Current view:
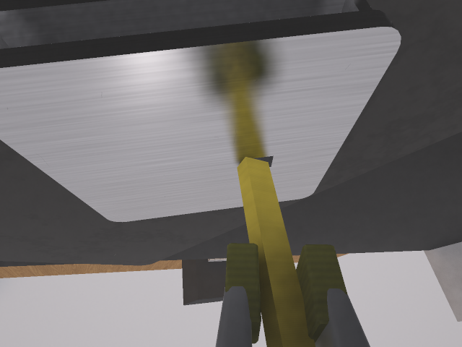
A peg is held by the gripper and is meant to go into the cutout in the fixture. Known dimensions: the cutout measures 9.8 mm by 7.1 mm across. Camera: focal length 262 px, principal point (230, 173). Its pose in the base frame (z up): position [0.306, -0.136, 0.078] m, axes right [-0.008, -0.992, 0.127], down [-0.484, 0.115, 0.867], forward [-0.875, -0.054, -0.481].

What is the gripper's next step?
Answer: Tilt the peg's tail end 7 degrees away from the viewer, pivoting on its tip. Turn it 30 degrees anticlockwise, as seen from its tail end. Shift the peg 1.8 mm to the right and 1.0 mm away from the viewer. Then guide it straight in.
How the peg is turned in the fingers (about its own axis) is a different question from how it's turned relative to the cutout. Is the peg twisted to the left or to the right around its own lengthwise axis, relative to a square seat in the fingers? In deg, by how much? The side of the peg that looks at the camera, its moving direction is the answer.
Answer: right, 29 degrees
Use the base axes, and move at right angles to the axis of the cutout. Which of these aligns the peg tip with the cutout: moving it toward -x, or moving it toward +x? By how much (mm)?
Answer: -x, 0.7 mm
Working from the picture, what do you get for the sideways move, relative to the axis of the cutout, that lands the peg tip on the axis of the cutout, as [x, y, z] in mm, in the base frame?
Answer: [-0.7, -1.9, 0.0]
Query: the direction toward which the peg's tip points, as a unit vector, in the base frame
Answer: [-0.12, -0.01, -0.99]
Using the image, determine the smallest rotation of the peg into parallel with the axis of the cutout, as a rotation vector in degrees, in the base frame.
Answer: [0, -7, 0]
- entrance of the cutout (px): (257, 163)
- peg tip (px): (252, 164)
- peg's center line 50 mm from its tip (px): (290, 344)
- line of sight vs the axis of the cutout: 60 degrees
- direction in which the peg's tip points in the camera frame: [-0.12, -0.81, 0.58]
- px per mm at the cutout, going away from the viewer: 1.5
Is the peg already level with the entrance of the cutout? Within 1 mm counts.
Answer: yes
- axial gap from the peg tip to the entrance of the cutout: 0.7 mm
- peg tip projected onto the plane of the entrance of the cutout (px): (252, 163)
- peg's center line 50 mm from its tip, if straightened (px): (287, 343)
